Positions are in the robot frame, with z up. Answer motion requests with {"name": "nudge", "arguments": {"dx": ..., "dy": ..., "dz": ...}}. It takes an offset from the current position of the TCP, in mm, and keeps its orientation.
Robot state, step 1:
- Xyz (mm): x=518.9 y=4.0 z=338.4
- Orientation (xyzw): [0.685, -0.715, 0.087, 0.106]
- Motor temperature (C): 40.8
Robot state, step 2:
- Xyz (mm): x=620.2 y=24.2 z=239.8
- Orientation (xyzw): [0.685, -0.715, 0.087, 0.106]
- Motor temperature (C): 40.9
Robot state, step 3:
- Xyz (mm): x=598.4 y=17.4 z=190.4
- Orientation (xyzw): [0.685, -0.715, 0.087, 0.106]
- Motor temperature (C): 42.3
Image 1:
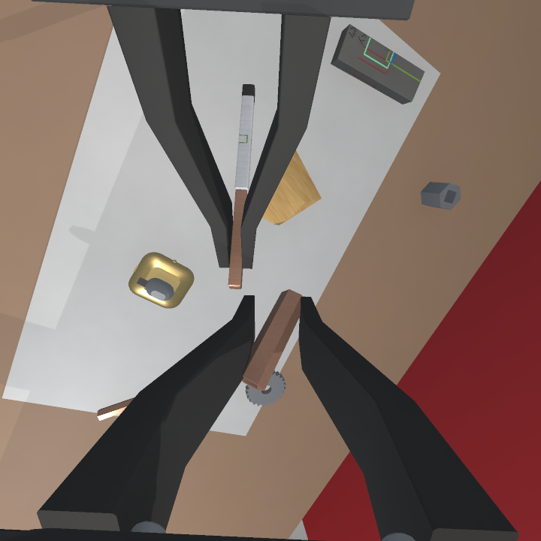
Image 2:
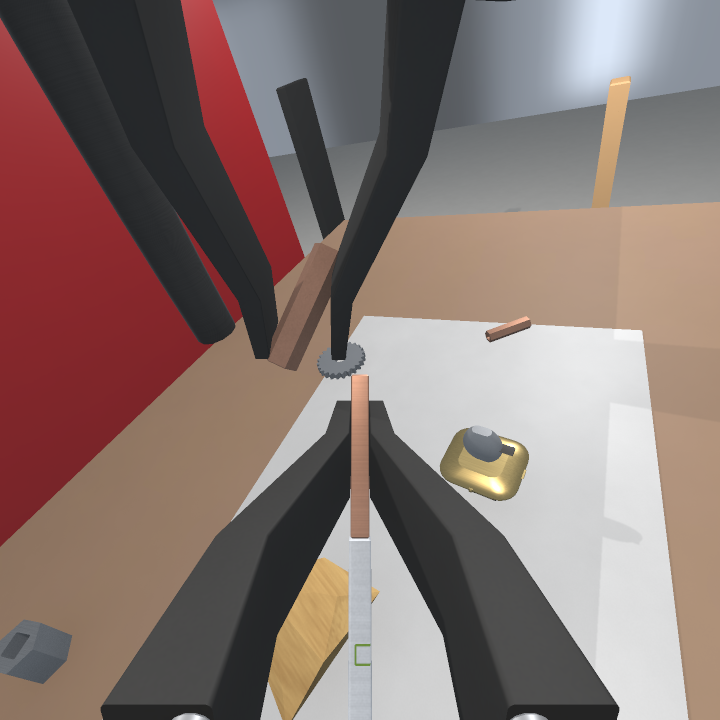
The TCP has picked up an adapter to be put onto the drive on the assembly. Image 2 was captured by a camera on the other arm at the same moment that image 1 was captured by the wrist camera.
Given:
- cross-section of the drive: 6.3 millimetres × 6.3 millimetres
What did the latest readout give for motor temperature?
42.3 C
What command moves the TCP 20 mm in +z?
{"name": "nudge", "arguments": {"dx": 0.0, "dy": 0.0, "dz": 20.0}}
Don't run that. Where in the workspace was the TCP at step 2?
x=620.2 y=24.2 z=239.8
